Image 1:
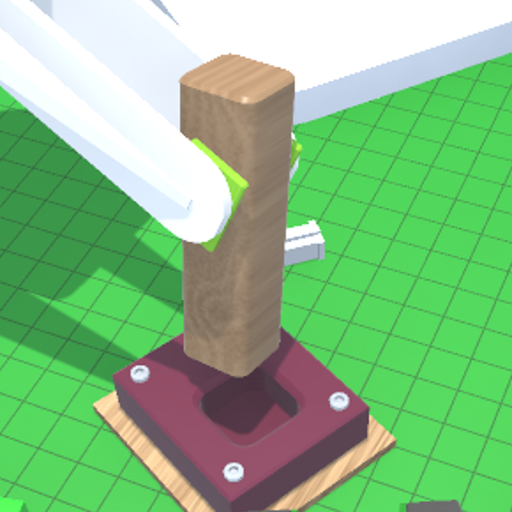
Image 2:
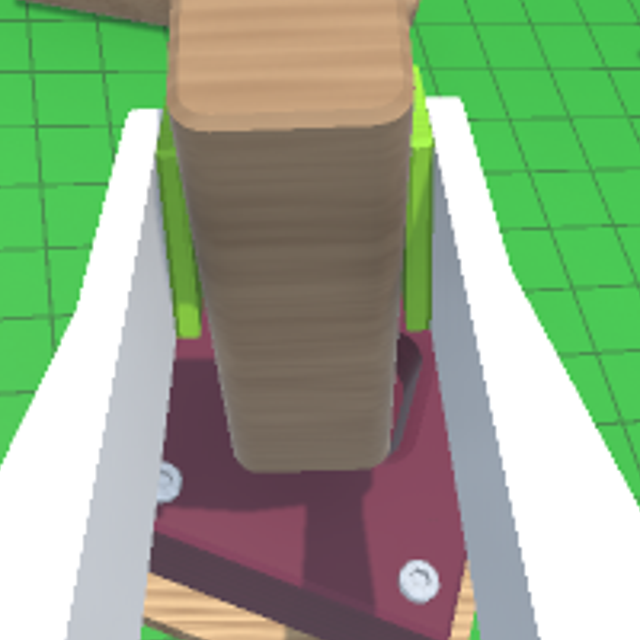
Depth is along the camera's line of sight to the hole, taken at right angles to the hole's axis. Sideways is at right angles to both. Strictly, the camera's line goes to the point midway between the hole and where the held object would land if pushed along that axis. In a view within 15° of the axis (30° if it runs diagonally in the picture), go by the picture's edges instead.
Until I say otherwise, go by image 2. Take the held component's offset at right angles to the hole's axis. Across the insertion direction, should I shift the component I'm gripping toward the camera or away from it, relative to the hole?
I should shift it away from the camera.
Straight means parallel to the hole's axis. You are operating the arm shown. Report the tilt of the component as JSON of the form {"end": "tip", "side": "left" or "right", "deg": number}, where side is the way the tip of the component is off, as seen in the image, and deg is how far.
{"end": "tip", "side": "right", "deg": 11.0}
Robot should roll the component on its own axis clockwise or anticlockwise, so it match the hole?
clockwise
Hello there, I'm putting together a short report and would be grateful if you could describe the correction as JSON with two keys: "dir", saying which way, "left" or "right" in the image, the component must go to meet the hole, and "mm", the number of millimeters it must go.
{"dir": "right", "mm": 2.3}
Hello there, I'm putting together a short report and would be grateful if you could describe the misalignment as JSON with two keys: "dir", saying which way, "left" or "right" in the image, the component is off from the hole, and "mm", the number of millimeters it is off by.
{"dir": "left", "mm": 2.3}
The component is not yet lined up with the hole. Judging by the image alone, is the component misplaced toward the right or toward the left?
Toward the left
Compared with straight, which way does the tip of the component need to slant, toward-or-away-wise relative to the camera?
Toward the camera
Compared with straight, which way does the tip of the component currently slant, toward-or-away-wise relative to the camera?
Away from the camera
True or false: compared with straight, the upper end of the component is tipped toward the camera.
True
